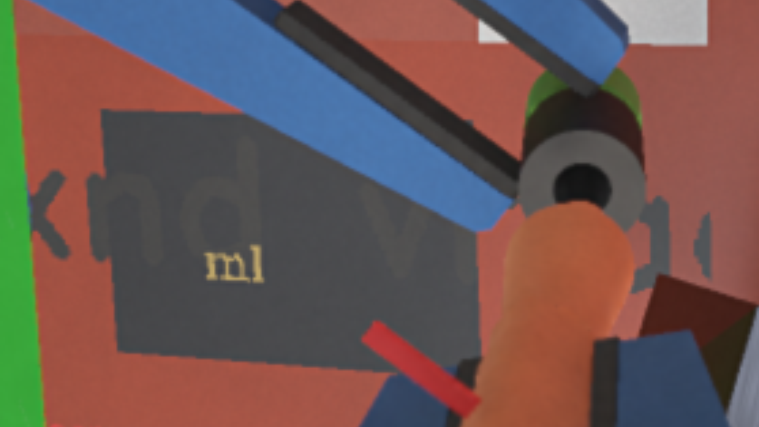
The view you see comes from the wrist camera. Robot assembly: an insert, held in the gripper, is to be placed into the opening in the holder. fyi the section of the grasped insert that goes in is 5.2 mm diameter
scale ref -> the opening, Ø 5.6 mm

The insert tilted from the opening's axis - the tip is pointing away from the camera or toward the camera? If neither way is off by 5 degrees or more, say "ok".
Away

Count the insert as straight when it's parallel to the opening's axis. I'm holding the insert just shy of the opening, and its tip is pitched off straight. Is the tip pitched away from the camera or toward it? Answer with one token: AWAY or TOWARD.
AWAY

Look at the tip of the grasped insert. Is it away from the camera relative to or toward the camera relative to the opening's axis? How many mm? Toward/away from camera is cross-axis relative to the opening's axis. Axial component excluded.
Toward, 1 mm

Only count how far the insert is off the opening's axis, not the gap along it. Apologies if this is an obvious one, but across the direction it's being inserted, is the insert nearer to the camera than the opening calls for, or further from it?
nearer

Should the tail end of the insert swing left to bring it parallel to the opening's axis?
No

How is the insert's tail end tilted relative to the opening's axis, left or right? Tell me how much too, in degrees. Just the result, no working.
Left, 4 degrees
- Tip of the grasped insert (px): [579, 228]
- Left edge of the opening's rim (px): [552, 189]
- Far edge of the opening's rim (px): [581, 217]
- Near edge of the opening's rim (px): [582, 162]
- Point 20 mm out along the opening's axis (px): [580, 279]
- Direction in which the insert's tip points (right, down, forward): [0.05, -0.22, 0.97]
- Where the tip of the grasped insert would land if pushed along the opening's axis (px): [581, 176]
